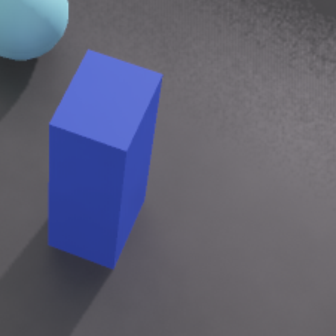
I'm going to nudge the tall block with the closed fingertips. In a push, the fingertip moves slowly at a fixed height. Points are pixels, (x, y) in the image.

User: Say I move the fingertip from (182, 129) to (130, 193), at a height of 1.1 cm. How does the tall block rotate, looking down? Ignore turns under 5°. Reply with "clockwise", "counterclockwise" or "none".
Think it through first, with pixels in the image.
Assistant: In the image, it goes mostly down.
The center of mass is at (101, 165). Projected to the push's height, it's at (98, 209).
The push's line passes right of the center of mass.
Pushing down, right of the center of mass, turns it clockwise.
Answer: clockwise
